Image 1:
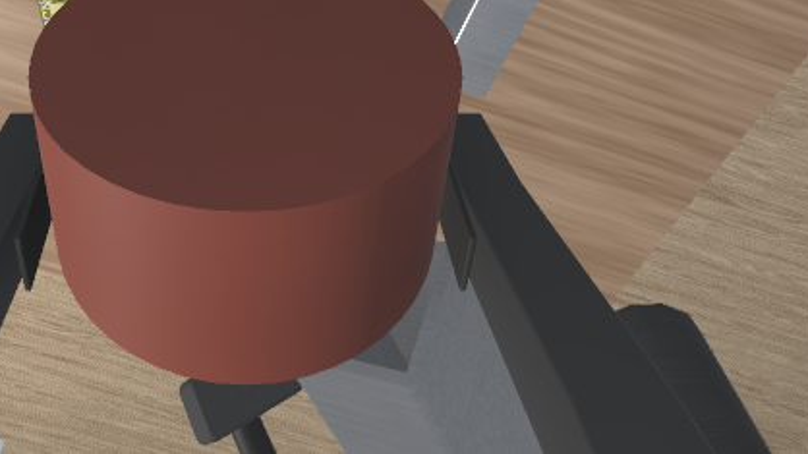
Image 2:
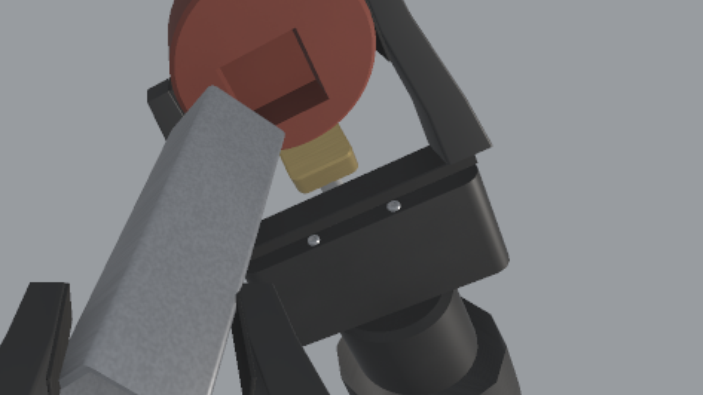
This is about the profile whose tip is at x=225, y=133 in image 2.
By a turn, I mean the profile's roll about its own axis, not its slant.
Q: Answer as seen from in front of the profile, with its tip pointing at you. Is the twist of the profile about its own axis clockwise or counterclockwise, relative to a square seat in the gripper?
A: counterclockwise

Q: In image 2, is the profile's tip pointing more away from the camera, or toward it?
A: away

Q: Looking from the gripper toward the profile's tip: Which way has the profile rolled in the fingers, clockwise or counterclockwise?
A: clockwise
